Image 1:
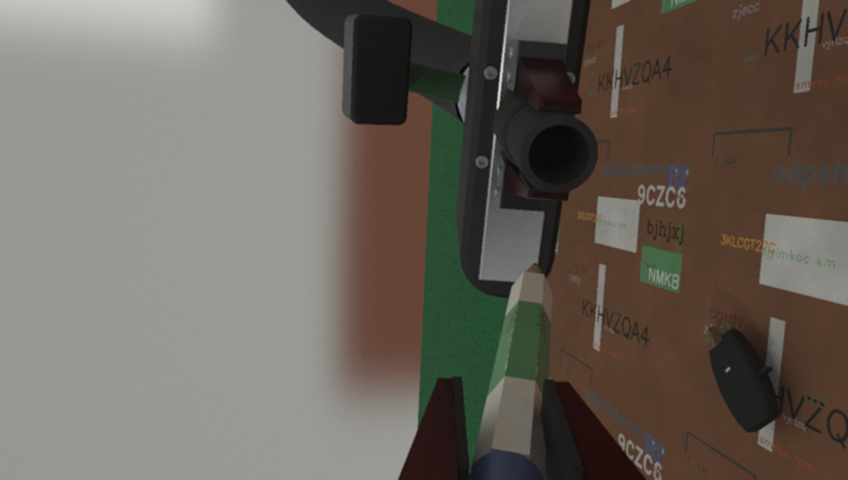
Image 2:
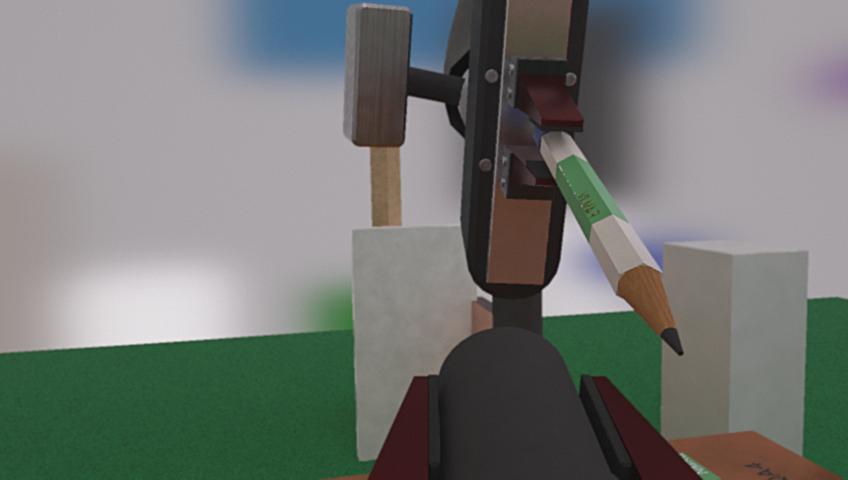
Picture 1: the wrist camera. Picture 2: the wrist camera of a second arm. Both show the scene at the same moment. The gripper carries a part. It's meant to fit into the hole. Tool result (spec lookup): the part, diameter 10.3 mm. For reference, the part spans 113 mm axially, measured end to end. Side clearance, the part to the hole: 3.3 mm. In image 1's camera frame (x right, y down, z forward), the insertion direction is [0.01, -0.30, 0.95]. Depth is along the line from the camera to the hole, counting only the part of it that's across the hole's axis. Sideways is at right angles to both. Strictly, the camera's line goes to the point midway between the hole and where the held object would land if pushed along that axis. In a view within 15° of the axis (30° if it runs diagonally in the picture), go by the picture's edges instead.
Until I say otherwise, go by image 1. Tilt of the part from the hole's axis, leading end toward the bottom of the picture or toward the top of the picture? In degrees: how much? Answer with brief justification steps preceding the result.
Leading end at (535, 264)
50 mm back along its center line: (526, 332)
If it were straight, that would be at (570, 345)
The difference has a component of 11.0 px toward the top of the picture
At about 4.24 px/mm, that's 11.0 / 4.24 = 2.6 mm
Its tail end leans asin(2.6 / 50) = 3° that way, so its leading end points toward the bottom of the picture
=> 3° down
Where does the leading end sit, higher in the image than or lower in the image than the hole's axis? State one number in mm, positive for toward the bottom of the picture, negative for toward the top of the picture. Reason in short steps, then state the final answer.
Leading end at (535, 264), hole at (558, 155)
Gap along the axis ≈ 4.6 mm
Pushed straight in, it lands at (532, 259)
Its miss has a component of 104.0 px toward the bottom of the picture
Scale that way ≈ 3.37 px/mm
Offset = 104.0 / 3.37 = 30.9 mm
=> 30.9
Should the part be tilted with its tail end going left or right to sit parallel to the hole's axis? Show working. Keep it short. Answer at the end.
Leading end at (535, 264)
50 mm back along its center line: (526, 332)
If it were straight, that would be at (570, 345)
The difference has a component of 44.2 px left
At about 4.69 px/mm, that's 44.2 / 4.69 = 9.4 mm
Its tail end leans asin(9.4 / 50) = 11° that way, so its leading end points right
=> Right
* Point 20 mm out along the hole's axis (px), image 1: (573, 169)
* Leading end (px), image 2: (680, 353)
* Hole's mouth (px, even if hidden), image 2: (502, 385)
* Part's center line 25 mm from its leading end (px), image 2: (634, 276)
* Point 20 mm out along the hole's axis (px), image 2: (491, 332)
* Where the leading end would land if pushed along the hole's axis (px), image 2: (691, 366)
